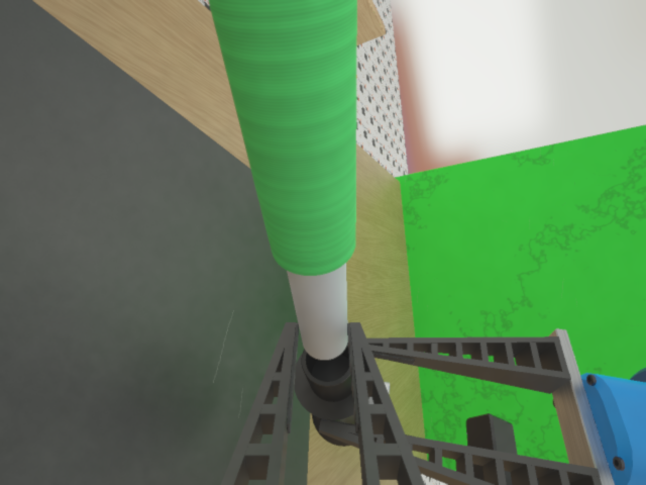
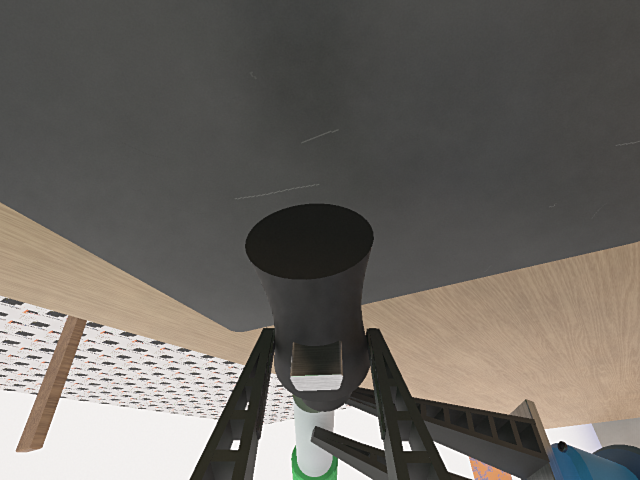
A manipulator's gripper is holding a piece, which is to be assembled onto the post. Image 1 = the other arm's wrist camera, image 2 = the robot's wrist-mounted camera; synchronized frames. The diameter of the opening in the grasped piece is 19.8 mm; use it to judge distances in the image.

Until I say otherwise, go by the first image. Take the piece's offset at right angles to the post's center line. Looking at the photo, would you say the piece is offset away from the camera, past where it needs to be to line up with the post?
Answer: No
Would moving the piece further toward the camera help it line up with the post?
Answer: No
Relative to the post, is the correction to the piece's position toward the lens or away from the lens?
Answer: Away from the lens
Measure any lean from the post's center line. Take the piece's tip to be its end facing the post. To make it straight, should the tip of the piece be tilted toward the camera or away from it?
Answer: The tip should be tilted 3.2° away from the camera.
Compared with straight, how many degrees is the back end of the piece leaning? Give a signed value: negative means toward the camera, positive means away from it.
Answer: +3.2°
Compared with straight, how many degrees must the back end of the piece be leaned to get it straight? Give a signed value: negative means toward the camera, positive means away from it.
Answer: -3.2°
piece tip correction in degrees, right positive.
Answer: 3.8
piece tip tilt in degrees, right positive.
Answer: -3.8
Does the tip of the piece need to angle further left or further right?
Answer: Further right
